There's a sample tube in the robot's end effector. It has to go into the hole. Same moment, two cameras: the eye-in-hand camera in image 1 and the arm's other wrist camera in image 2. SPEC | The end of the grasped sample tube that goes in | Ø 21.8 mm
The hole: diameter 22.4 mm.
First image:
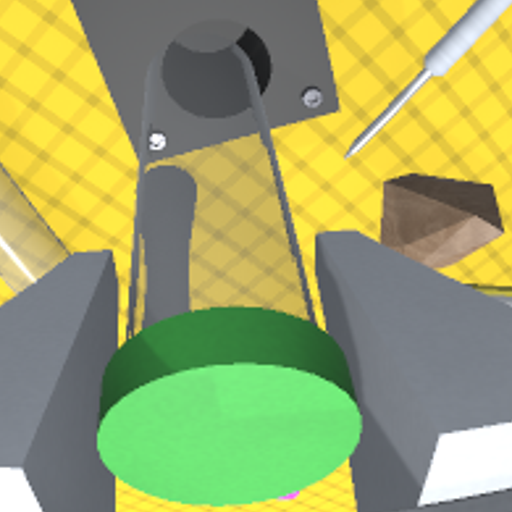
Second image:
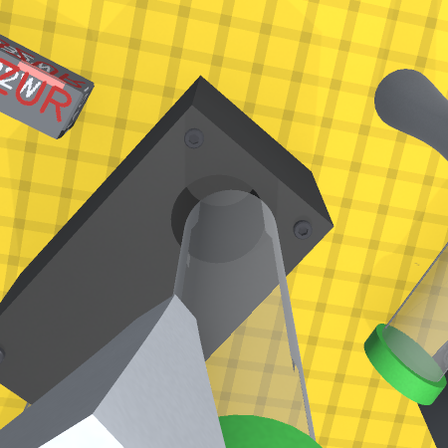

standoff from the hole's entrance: 2.2 mm
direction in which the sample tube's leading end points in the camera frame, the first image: [-0.03, -0.62, 0.79]
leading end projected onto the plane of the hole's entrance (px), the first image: (199, 76)
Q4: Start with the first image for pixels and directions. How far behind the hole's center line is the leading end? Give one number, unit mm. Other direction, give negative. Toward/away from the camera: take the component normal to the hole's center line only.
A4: 0.9
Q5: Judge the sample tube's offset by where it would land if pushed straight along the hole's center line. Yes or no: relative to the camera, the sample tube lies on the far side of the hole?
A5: Yes
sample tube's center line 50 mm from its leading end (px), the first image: (213, 238)
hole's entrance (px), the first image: (216, 70)
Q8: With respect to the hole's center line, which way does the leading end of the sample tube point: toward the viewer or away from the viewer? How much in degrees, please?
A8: 0°
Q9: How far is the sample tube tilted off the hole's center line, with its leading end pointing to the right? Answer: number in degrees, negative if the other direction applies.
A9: 1
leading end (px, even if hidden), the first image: (200, 81)
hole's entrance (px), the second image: (218, 219)
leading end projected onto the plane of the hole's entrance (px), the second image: (230, 228)
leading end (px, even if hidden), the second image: (230, 231)
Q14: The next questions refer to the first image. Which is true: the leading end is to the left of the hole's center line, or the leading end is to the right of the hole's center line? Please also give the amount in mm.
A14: left, 3.6 mm
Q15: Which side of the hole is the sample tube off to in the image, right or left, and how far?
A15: Left, 3.6 mm
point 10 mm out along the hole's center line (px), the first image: (220, 91)
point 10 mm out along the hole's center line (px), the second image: (217, 237)
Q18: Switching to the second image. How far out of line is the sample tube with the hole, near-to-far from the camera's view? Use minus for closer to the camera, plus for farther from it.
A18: +2.2 mm
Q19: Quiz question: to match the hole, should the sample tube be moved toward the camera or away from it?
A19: Toward it
